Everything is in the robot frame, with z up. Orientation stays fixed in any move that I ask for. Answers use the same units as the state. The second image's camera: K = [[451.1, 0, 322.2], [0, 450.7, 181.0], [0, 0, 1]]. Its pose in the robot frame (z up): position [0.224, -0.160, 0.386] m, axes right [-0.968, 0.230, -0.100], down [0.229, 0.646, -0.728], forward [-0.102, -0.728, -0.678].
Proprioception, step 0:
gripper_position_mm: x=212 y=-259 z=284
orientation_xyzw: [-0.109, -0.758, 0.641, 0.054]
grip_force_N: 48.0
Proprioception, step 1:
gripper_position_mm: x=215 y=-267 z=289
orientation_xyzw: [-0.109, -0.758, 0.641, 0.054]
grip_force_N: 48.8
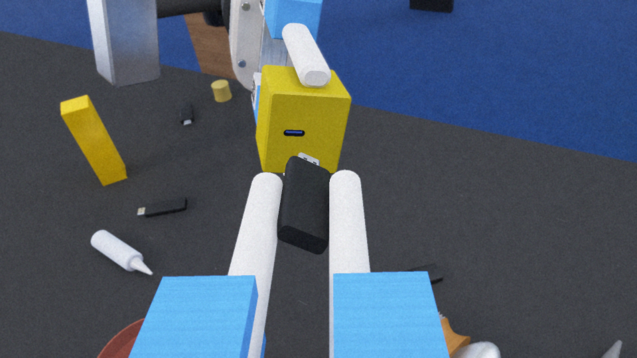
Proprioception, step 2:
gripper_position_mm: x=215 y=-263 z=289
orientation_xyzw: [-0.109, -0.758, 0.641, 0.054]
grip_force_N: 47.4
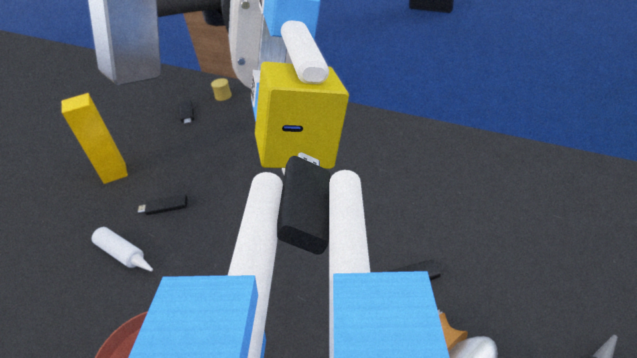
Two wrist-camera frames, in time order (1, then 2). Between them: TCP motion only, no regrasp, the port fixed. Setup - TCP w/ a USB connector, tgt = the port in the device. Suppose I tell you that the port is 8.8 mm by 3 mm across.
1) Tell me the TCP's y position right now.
-263 mm

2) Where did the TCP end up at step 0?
x=212 y=-259 z=284

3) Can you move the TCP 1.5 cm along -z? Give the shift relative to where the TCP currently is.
x=0 y=0 z=-15
